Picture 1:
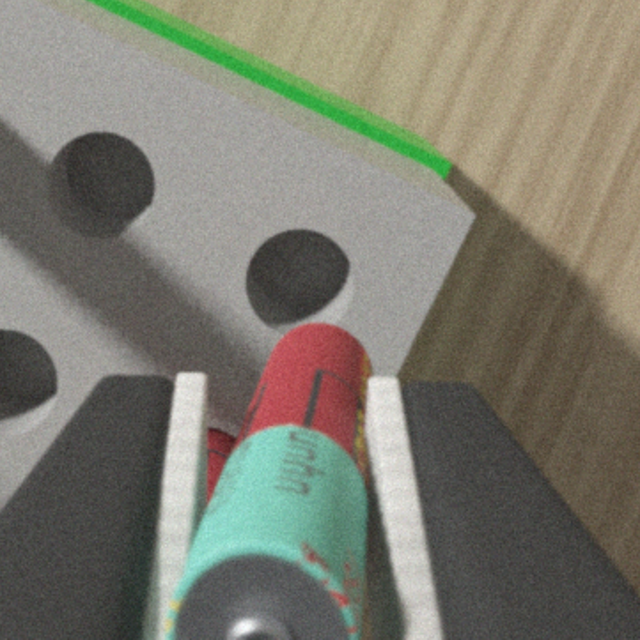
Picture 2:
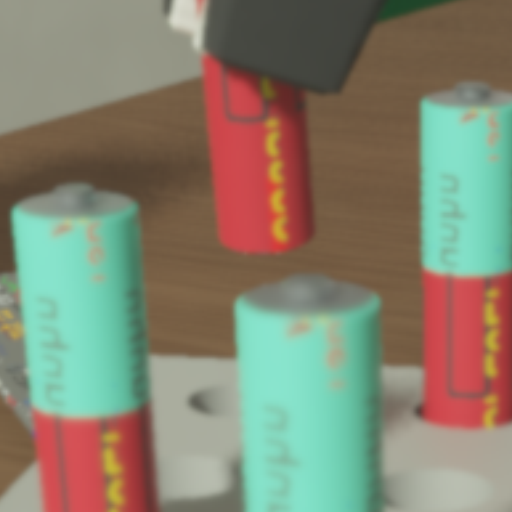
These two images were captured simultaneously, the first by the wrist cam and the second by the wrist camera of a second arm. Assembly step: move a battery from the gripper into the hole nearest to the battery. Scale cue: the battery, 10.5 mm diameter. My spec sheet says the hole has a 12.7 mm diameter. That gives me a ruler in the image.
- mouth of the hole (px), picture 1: (299, 282)
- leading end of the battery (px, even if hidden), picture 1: (320, 375)
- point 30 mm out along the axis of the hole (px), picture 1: (311, 389)
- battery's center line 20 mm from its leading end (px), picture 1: (301, 458)
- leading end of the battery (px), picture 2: (267, 237)
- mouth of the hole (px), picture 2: (243, 399)
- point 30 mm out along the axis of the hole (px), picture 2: (229, 119)
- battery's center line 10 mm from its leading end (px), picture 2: (260, 145)
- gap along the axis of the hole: 17 mm
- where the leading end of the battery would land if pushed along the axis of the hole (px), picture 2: (274, 392)
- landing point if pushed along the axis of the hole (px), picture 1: (312, 316)
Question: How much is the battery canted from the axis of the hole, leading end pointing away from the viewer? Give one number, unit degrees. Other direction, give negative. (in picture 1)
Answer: 5
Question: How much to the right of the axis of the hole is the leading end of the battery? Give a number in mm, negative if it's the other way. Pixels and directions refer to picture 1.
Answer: 1
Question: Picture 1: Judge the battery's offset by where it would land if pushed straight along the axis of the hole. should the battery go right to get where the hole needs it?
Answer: no
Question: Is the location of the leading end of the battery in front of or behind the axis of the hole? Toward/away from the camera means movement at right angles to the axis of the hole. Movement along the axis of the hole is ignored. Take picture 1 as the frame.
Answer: behind
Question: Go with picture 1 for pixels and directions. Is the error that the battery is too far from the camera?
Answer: Yes
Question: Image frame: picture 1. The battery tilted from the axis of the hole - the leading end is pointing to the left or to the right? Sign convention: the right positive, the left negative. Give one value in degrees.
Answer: 7
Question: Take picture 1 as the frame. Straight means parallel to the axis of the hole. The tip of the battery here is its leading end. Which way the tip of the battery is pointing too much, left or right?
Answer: It points too much to the right.
